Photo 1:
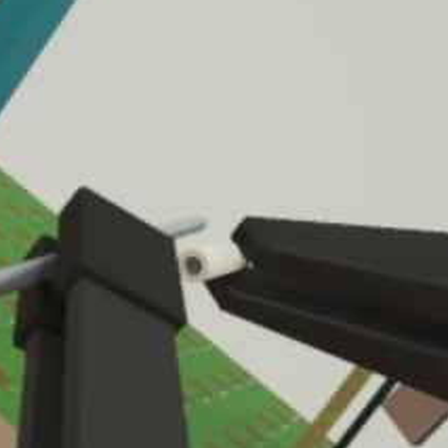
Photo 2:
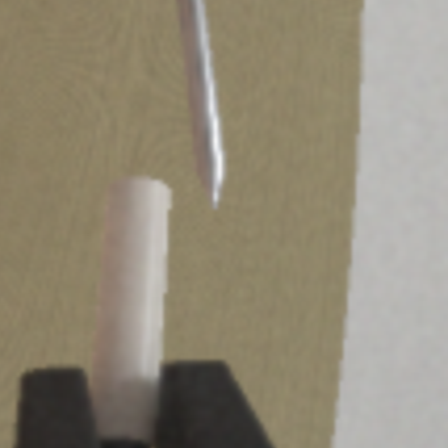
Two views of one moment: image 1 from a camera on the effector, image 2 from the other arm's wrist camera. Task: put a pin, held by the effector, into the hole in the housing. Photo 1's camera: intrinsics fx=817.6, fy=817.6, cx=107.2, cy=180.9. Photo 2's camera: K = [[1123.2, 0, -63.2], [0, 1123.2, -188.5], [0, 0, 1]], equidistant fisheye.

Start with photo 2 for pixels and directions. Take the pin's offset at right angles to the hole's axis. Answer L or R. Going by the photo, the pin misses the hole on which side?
R
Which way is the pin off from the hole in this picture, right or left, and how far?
Right, 8.1 mm
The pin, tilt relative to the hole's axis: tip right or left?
right
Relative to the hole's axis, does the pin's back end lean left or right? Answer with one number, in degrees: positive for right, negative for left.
-6.5
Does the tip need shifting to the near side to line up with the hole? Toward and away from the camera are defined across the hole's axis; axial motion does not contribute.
yes
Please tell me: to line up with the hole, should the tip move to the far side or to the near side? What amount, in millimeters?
4.5 mm to the near side
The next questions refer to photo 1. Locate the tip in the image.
(207, 220)
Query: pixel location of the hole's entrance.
(192, 266)
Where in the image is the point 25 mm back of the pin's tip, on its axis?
(147, 238)
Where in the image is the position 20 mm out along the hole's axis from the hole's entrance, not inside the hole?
(153, 276)
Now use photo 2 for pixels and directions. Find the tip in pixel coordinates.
(214, 208)
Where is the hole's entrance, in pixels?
(138, 191)
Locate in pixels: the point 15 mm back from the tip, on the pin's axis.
(201, 90)
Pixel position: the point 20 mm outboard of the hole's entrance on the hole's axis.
(146, 32)
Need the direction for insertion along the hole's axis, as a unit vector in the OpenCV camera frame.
[-0.15, 0.71, -0.69]
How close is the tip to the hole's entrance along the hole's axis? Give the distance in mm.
0.2 mm
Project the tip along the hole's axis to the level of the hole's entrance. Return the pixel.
(214, 210)
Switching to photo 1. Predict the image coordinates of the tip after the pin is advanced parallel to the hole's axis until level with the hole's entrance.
(207, 220)
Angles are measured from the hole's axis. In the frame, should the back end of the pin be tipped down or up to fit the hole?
up
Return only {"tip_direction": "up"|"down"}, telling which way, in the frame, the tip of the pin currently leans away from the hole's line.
{"tip_direction": "up"}
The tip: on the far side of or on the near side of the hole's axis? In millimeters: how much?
4.8 mm to the near side
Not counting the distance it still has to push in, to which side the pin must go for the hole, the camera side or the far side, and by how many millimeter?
To the far side, 4.8 mm.
